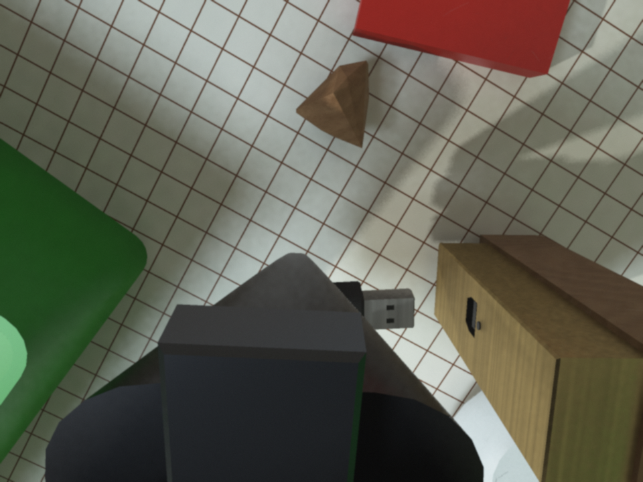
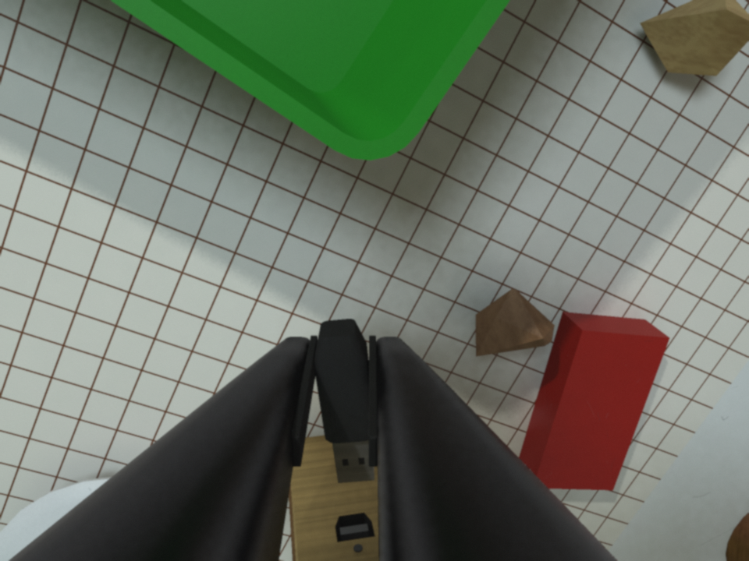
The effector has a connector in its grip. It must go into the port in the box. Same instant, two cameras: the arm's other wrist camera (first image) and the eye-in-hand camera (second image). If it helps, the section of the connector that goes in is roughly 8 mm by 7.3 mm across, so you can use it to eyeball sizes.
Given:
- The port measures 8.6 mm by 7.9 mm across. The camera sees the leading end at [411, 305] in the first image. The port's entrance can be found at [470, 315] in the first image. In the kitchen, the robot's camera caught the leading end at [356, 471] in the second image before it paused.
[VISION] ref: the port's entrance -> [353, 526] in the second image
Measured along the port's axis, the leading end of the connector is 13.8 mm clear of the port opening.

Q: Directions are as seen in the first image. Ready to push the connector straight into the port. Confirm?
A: No. Swing the connector's tail end 3° up in the image, pivoting on its leading end. Turn it 9° counterclockwise, as seen from its tail end. Move the connector 2.1 mm down in the image and 1.3 mm closer to the camera. Then guide it straight in.

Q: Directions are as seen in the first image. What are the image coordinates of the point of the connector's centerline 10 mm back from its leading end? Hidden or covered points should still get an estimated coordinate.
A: [370, 307]

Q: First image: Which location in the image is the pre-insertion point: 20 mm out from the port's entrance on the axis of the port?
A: [387, 314]

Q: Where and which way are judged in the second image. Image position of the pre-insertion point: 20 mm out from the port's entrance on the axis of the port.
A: [349, 455]

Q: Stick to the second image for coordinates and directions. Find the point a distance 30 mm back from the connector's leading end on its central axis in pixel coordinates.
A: [341, 355]

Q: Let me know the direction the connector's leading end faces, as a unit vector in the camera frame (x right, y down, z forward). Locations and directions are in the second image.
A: [0.10, 0.92, 0.39]

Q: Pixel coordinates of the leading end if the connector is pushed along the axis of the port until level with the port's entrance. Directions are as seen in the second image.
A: [359, 519]

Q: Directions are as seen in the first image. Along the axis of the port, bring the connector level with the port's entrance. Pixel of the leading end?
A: [469, 306]
